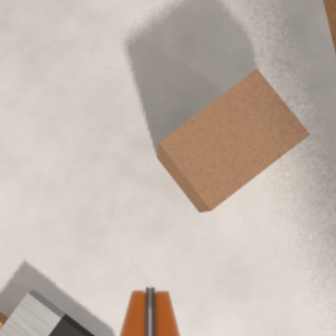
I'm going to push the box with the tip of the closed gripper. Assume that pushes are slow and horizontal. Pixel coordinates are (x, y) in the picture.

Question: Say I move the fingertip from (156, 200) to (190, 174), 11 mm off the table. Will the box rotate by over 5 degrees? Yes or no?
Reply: No
